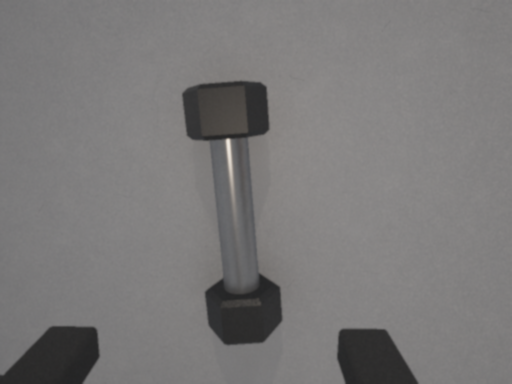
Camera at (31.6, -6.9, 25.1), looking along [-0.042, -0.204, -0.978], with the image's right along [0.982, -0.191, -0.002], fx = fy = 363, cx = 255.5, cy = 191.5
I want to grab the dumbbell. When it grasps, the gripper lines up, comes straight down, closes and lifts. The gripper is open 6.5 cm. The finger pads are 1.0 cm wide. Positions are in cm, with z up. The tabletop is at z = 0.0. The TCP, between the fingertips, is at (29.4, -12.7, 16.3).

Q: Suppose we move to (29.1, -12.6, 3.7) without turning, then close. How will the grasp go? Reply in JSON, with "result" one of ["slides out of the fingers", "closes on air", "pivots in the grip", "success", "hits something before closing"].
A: {"result": "closes on air"}
